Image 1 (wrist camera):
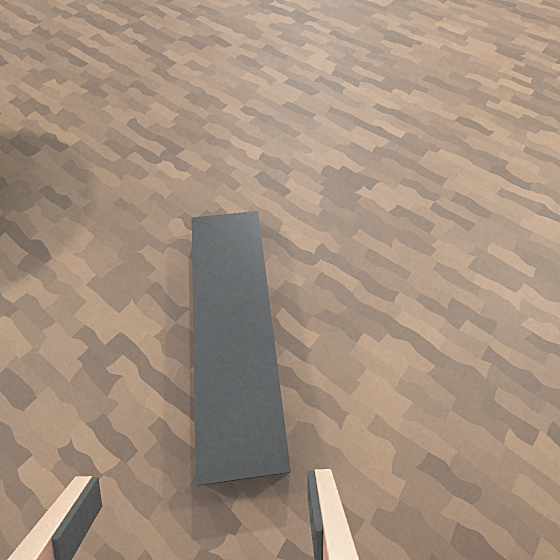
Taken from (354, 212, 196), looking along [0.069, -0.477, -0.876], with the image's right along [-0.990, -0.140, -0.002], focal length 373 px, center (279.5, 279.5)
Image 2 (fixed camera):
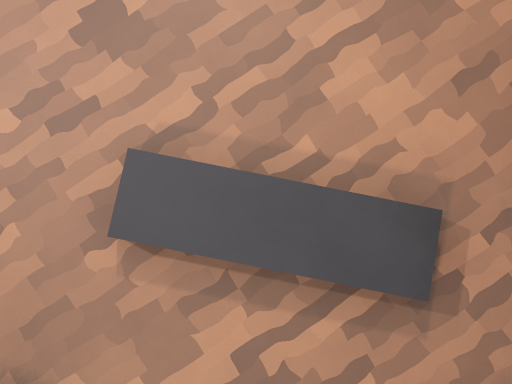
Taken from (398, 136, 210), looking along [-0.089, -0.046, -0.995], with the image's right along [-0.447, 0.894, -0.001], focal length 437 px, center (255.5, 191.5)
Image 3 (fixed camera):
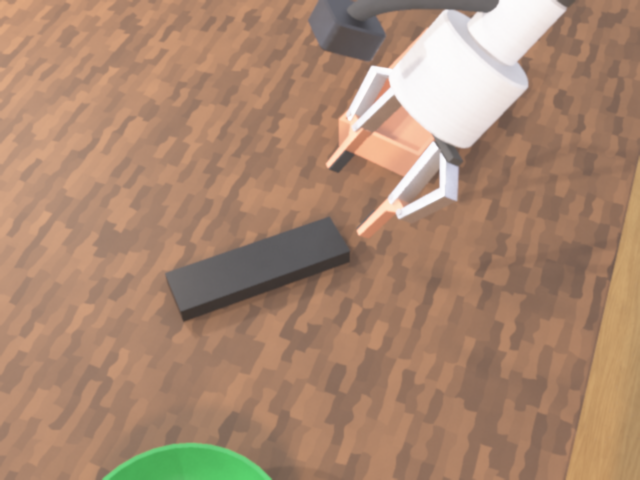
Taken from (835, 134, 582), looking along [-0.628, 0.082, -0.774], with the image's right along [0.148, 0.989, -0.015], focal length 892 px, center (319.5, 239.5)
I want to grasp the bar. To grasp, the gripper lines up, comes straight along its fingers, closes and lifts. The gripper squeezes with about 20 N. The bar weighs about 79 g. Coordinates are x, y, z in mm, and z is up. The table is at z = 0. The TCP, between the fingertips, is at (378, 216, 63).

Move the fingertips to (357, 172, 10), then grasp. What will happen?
A finger hits the bar on the way in.

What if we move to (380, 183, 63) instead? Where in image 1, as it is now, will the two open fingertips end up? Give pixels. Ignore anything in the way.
(129, 383) and (310, 378)
